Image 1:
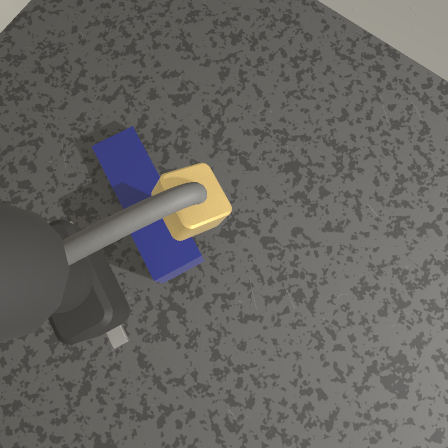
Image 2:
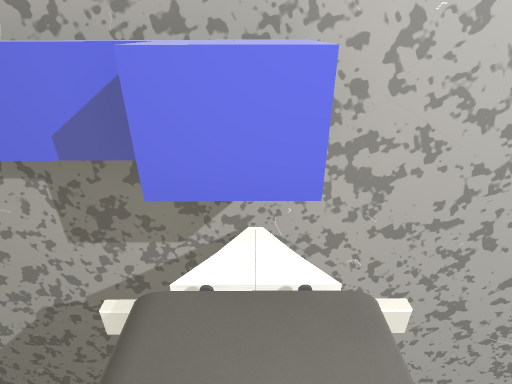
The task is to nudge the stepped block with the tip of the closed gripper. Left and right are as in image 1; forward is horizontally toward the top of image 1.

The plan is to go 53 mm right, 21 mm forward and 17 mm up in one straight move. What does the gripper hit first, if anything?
The stepped block
